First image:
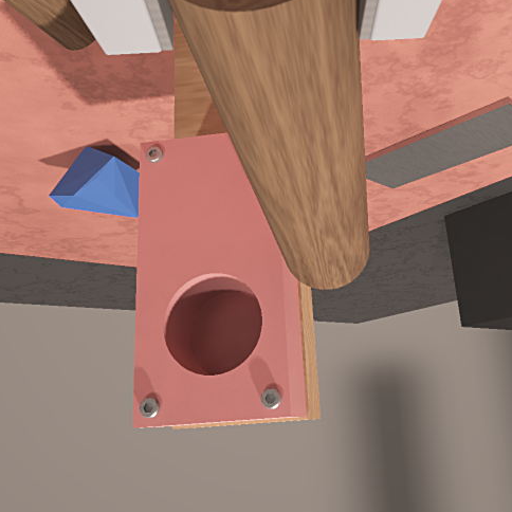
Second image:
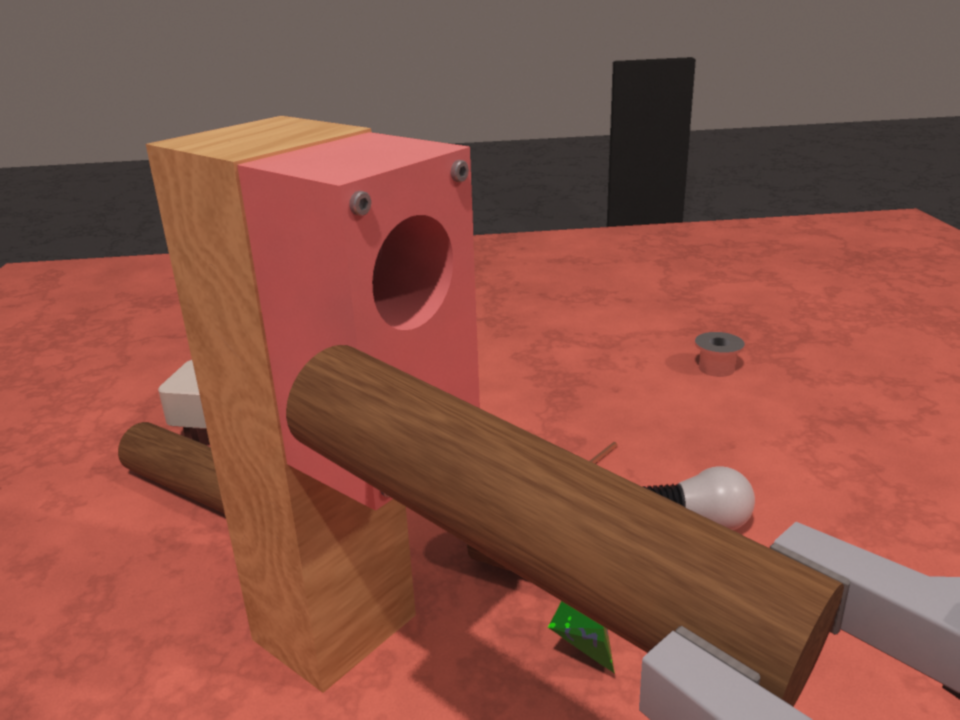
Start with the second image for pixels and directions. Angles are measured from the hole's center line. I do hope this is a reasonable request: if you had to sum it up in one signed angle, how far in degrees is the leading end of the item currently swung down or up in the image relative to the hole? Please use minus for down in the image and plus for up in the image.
+4°

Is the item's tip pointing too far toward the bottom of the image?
No

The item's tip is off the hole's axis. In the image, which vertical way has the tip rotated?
Up

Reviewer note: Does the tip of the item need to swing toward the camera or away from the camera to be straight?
The tip needs to swing 2° away from the camera.

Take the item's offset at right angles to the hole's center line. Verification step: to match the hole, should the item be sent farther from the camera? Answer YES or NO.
YES

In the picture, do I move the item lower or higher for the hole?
Move it higher in the picture.

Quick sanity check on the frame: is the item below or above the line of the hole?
Below
